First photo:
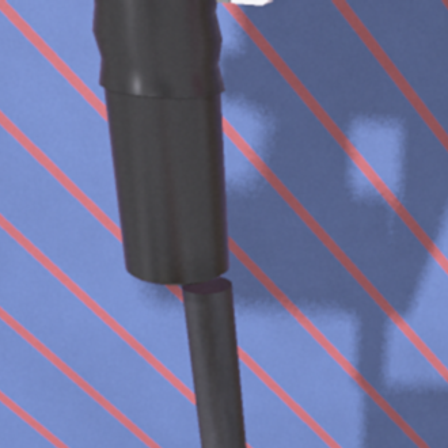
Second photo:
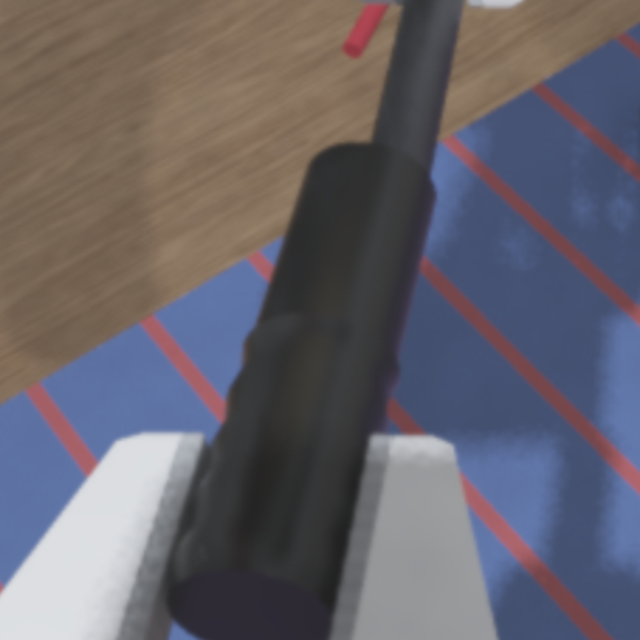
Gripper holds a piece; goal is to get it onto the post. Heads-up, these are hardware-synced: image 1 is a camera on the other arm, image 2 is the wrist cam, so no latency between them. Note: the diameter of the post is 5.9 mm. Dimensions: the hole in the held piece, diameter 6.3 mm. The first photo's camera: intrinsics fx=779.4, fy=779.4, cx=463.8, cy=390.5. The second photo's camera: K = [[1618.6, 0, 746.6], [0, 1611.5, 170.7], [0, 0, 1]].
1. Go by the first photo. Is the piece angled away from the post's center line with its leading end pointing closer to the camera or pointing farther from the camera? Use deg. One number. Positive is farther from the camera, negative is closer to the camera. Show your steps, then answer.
If it were straight, the piece would be seen about 70° from end-on
It's seen about 69° from end-on
Its tail end leans 70 - 69 = 1° closer to the camera, so its leading end points farther from the camera
So: 1

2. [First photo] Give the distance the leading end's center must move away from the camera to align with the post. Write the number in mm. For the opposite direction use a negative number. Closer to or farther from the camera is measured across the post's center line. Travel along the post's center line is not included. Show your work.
The first photo: leading end at (178, 267), post at (206, 284)
The second photo: leading end at (371, 186), post at (389, 210)
Let g be the gap along the axis, d the offset away from the first photo's camera, and s the offset to the right in the first photo
s ≈ -2.8 mm
In the first photo it looks 2.0 mm out along the axis: 0.93 g + 0.37 d + 0.01 s = 2.0
In the second photo it looks -1.8 mm across the axis (right is positive): 0.56 d - 0.83 s = -1.8
Solving: g = 5.1 mm, d = -7.4 mm
So: 7.4

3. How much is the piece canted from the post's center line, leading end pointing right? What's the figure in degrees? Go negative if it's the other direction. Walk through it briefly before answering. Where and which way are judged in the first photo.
Leading end at (178, 267)
20 mm back along its center line: (161, 69)
If it were straight, that would be at (154, 68)
The difference has a component of 7.8 px right
At about 11.23 px/mm, that's 7.8 / 11.23 = 0.7 mm
Its tail end leans asin(0.7 / 20) = 2° that way, so its leading end points left
So: -2

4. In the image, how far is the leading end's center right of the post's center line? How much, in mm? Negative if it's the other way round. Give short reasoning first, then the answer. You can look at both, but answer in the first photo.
Leading end at (178, 267), post at (206, 284)
Gap along the axis ≈ 5.1 mm
Pushed straight on, it lands at (184, 311)
Its miss has a component of 25.7 px left
Scale that way ≈ 9.15 px/mm
Offset = 25.7 / 9.15 = 2.8 mm
So: -2.8
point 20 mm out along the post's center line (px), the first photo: (188, 109)
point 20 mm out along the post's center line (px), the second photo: (350, 393)
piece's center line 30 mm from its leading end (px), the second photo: (284, 496)
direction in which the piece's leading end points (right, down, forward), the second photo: [0.03, -0.69, 0.72]
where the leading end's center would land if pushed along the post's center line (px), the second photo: (381, 143)
